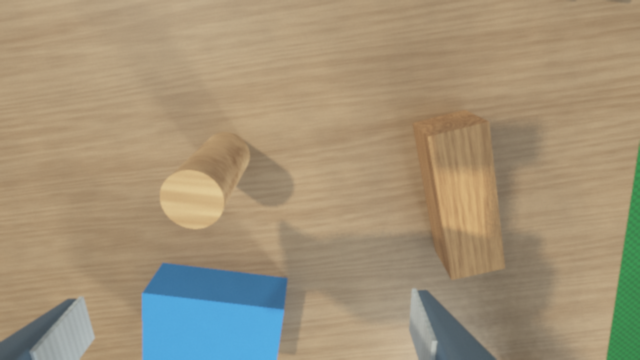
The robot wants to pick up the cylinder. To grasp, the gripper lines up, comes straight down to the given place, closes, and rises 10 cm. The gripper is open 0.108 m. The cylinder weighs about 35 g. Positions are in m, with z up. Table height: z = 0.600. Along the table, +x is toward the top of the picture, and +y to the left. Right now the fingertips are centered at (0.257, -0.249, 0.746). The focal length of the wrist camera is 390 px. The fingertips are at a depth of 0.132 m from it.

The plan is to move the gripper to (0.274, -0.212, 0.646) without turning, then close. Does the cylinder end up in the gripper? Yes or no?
Yes

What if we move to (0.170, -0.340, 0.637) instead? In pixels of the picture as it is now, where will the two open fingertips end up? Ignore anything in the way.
(338, 313) and (497, 309)

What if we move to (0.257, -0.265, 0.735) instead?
(150, 297) and (447, 290)
